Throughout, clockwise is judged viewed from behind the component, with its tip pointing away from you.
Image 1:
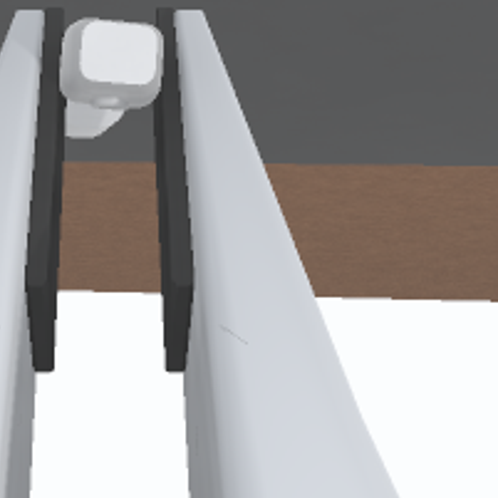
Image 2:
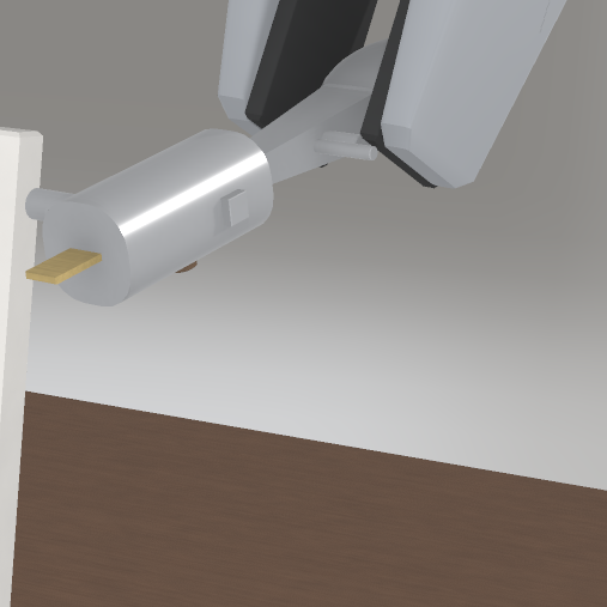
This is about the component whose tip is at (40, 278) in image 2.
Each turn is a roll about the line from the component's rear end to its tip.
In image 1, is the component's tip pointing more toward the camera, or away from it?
away
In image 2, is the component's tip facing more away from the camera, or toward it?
toward
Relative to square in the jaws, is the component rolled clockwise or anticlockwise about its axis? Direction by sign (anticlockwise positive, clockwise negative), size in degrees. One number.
-5
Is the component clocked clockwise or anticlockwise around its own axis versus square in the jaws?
clockwise
